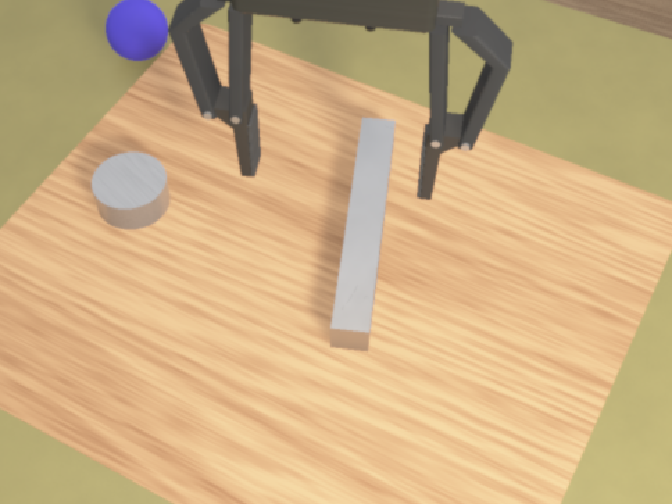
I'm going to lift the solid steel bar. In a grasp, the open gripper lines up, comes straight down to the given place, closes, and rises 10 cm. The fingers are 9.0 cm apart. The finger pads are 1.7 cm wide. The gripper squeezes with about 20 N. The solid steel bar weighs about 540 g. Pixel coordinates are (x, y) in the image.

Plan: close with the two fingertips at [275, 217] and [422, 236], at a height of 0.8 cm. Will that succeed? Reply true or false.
true
